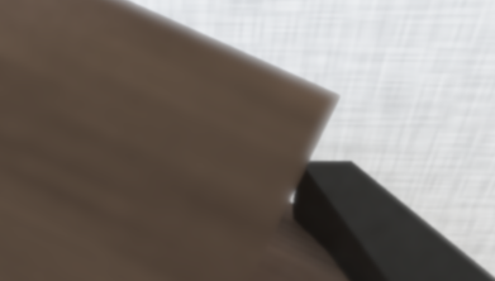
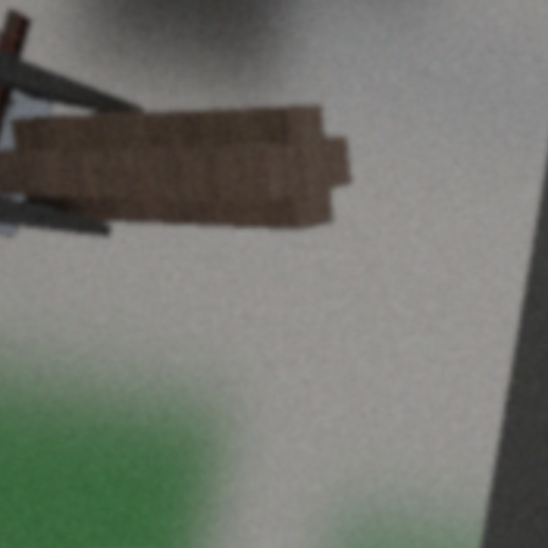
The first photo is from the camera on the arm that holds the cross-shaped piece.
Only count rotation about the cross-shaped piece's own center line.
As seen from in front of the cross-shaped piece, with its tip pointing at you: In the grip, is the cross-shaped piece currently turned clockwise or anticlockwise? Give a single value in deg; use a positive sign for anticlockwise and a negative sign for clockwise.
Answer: 24
